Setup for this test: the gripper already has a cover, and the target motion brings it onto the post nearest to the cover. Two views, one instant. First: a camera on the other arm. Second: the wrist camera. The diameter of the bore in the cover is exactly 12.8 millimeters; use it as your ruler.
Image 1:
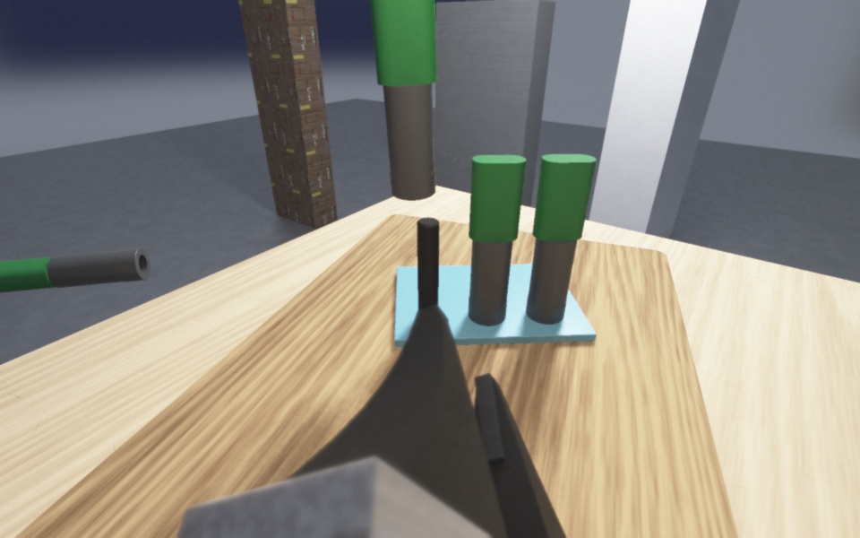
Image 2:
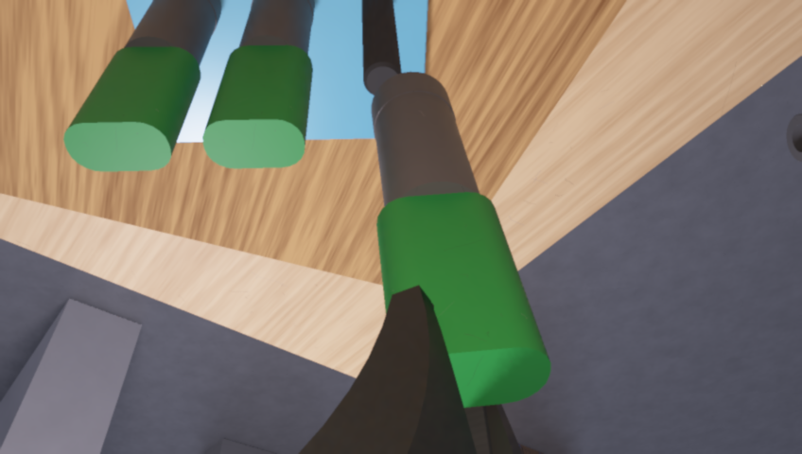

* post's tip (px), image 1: (428, 220)
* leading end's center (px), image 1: (413, 192)
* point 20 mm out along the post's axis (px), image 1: (428, 183)
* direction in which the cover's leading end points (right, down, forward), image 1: [0.04, 0.85, 0.53]
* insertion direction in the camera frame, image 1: [0.00, 0.87, 0.48]
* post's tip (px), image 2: (382, 81)
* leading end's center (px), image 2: (410, 107)
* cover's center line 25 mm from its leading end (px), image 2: (421, 156)
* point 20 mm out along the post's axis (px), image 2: (385, 117)
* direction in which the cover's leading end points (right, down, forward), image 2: [-0.10, -0.64, 0.76]
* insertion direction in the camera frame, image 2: [-0.06, -0.68, 0.73]
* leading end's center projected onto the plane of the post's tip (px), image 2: (406, 80)
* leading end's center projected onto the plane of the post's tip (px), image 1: (414, 221)

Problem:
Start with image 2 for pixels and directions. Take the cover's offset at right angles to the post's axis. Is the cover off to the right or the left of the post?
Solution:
It's off to the right.

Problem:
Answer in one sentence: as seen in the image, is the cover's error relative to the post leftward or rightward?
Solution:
Its error is rightward.

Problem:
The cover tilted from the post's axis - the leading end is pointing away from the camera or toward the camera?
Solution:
away

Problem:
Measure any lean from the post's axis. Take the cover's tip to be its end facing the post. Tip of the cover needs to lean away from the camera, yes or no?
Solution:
No
